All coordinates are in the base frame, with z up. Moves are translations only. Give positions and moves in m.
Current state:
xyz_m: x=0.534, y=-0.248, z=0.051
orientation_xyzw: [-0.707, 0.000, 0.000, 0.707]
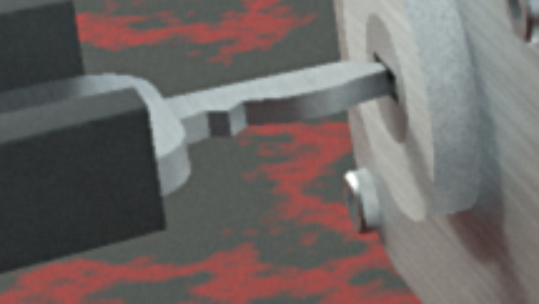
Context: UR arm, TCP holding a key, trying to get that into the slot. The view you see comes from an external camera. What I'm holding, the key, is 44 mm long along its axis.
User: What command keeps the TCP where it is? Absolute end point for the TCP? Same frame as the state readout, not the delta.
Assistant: x=0.534, y=-0.248, z=0.051
